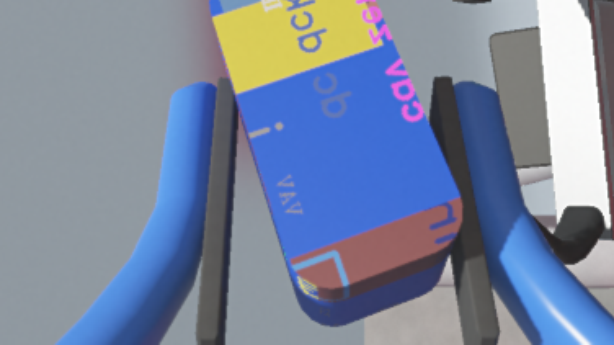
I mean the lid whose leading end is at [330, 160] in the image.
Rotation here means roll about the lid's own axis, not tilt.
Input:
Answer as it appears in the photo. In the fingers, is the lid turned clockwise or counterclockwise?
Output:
counterclockwise
